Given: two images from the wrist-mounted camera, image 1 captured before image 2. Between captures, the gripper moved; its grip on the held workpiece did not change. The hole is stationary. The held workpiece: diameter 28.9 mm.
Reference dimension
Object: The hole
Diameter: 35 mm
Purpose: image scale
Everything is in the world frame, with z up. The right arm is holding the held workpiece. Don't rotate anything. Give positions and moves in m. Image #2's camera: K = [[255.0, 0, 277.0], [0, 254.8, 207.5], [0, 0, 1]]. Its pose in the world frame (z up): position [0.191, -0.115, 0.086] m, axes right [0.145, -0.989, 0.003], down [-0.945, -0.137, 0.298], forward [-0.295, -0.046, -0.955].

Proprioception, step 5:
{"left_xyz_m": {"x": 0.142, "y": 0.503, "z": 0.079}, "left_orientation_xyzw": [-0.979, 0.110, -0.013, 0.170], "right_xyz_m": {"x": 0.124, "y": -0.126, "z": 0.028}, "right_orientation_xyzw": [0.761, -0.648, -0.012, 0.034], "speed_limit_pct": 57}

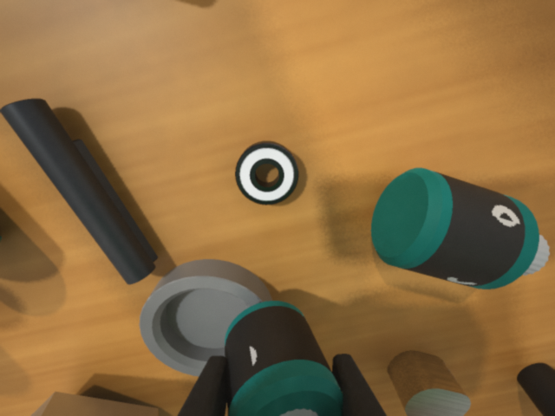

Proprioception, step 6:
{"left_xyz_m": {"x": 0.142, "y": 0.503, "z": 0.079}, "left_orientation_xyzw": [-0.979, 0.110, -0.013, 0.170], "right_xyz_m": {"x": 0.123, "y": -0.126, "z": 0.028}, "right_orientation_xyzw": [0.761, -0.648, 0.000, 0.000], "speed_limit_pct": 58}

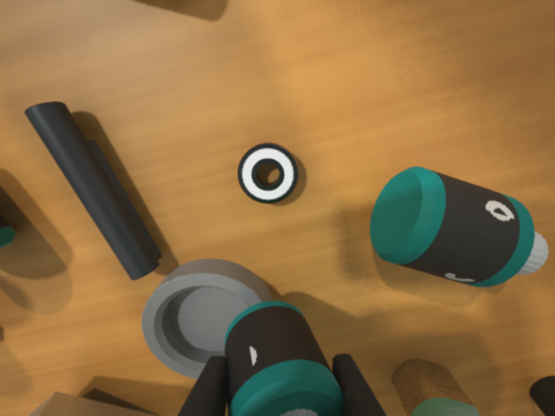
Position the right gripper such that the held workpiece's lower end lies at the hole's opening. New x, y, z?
{"x": 0.118, "y": -0.105, "z": 0.025}
